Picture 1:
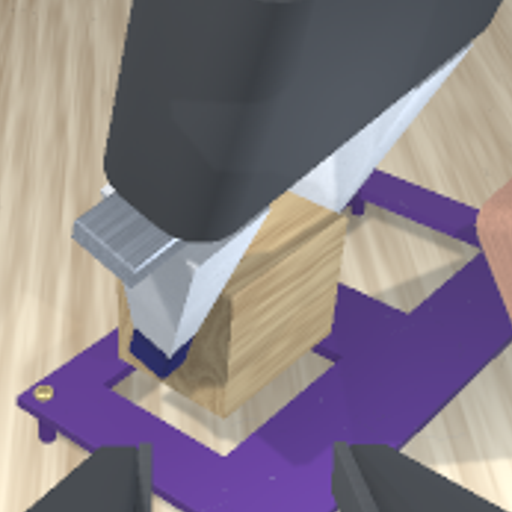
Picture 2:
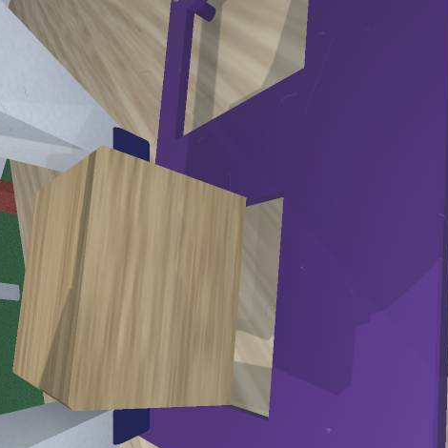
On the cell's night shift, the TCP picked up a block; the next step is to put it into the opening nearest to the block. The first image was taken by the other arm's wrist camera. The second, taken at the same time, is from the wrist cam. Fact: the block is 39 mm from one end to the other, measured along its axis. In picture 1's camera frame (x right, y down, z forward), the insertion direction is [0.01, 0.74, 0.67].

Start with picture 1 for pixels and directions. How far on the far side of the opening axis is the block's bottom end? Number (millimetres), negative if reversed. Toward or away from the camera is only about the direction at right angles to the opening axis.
-0.2
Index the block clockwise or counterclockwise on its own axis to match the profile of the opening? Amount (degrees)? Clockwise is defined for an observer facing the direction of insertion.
0°
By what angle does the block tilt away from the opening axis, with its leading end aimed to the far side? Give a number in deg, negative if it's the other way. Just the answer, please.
0
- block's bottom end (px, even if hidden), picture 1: (225, 347)
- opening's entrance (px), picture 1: (224, 370)
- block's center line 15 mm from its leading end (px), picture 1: (229, 303)
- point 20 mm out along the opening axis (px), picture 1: (227, 313)
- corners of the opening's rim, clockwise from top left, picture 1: (102, 384), (224, 297), (342, 356), (224, 456)
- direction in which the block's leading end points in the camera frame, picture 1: [-0.01, 0.74, 0.68]
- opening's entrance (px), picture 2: (211, 301)
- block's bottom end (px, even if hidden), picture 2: (187, 298)
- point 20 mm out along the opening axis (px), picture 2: (152, 292)
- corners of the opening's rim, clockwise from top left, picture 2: (172, 221), (283, 190), (268, 421), (157, 383)
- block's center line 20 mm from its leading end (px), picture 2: (124, 288)
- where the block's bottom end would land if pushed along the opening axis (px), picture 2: (211, 302)
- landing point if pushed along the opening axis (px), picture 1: (224, 370)
